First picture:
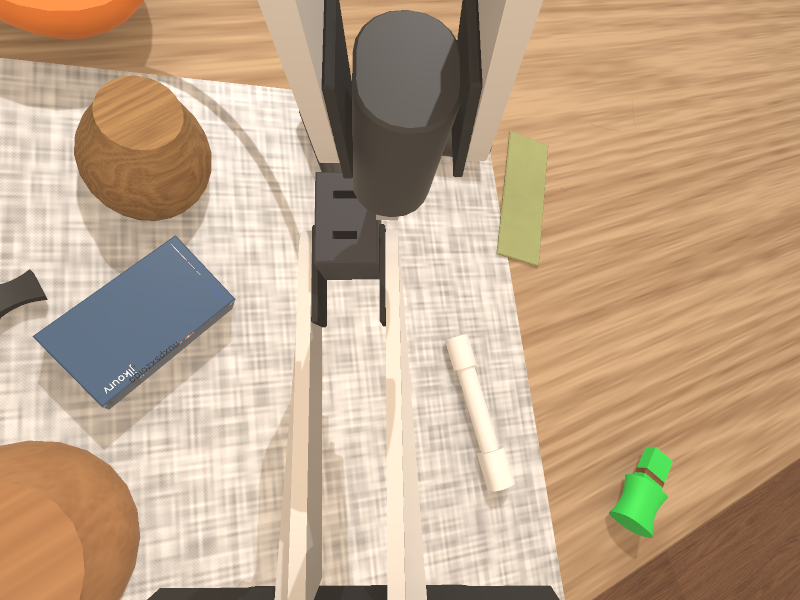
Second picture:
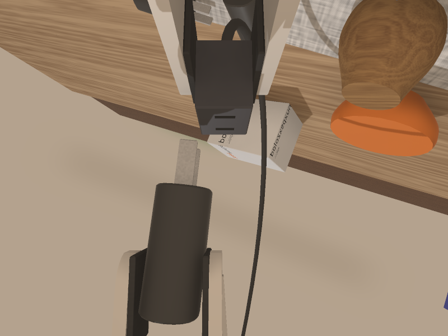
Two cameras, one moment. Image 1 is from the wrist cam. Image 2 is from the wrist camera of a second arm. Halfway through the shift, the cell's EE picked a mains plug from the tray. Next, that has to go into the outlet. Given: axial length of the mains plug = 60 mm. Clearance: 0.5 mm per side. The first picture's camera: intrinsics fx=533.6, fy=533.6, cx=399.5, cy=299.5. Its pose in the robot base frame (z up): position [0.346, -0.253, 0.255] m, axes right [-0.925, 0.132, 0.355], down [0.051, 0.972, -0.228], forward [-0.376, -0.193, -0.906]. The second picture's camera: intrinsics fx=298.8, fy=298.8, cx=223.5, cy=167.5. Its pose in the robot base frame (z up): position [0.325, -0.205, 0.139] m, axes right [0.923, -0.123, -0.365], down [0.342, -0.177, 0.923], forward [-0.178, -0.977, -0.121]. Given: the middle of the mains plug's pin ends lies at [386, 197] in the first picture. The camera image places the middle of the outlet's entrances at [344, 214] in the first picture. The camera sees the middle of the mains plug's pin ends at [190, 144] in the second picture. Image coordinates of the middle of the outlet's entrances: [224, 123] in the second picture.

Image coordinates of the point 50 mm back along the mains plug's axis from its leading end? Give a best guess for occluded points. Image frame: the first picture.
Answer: [403, 98]

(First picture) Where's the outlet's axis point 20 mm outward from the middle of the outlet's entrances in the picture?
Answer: [336, 189]

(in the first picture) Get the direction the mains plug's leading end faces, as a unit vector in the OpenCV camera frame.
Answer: [-0.09, 0.20, 0.98]

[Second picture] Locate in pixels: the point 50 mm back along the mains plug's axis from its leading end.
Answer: [173, 282]

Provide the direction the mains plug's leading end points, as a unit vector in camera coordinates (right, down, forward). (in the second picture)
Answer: [0.10, -0.98, 0.17]

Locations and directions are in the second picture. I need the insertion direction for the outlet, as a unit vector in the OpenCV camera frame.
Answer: [0.00, -0.98, 0.20]

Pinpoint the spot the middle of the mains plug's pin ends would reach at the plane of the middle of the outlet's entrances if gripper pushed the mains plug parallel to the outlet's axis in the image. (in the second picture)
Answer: [191, 125]

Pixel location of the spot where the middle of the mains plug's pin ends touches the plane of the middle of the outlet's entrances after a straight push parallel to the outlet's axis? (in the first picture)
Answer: [387, 206]

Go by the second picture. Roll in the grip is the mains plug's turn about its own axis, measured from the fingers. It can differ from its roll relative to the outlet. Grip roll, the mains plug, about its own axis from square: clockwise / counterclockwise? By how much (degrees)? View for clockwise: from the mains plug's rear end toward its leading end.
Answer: 0°

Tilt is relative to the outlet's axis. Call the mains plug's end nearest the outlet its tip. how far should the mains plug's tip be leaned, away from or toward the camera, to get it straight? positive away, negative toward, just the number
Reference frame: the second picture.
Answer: +2°

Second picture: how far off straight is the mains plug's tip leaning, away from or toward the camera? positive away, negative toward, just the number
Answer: -2°

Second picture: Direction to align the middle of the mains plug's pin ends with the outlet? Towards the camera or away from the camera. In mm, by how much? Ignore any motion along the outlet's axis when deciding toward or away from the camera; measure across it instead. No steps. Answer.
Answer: towards, 3.2 mm

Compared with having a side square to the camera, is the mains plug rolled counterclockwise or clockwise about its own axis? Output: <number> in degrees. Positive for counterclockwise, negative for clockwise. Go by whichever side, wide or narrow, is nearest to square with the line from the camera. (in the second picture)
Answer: +8

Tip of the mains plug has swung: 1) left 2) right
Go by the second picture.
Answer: 2

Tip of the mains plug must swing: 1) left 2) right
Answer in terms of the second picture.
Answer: 1

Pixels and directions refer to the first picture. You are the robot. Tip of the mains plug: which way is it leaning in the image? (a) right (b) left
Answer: b

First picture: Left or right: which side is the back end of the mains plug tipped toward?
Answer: Right

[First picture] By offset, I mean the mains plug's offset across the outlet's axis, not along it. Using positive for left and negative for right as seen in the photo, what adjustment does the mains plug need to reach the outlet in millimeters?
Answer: +13.1 mm

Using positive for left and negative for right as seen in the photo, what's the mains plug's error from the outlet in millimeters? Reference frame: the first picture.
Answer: -13.1 mm
